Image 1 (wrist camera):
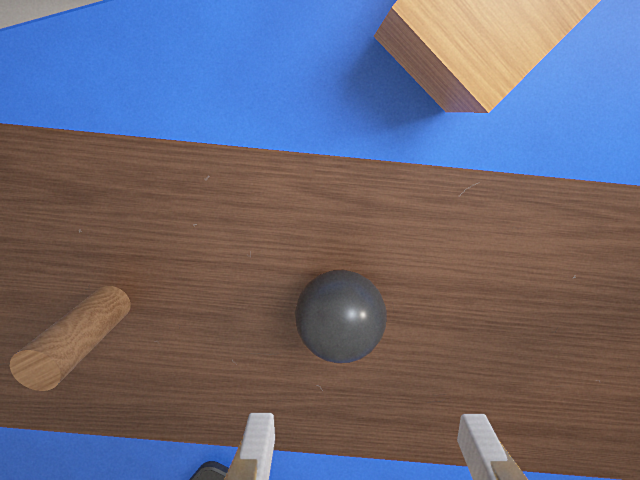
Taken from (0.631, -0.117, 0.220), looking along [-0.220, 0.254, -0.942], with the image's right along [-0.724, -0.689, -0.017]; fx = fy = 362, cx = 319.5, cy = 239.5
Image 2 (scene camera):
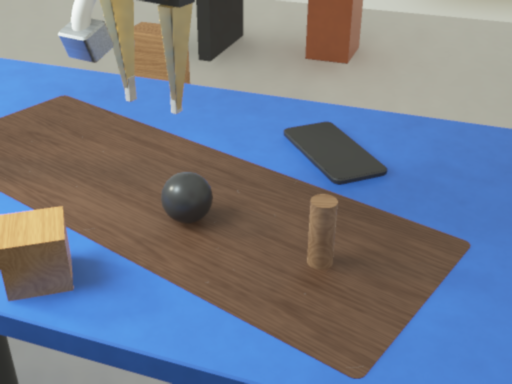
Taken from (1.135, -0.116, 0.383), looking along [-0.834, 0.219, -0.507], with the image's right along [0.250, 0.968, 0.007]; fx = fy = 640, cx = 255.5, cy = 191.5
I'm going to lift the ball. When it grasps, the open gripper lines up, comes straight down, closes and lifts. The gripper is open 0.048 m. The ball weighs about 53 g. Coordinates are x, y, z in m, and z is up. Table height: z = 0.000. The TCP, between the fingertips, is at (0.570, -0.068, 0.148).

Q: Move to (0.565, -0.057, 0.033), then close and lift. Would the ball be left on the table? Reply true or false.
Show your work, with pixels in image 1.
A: Open fingertips: (295, 277) and (379, 277)
Their height above the table: 0.033 m
Way in: clear.
The fingers overlap it by 0.007 m from their tips.
They only catch its edge, so the first finger pushes it aside.
Answer: true

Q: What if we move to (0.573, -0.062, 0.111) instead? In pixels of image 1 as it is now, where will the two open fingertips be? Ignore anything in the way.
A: (270, 348) and (404, 348)

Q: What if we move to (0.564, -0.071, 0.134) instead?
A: (300, 396) and (462, 396)

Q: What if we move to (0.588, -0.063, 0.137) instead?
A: (220, 370) and (390, 371)

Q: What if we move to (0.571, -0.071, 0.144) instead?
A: (280, 405) and (460, 406)
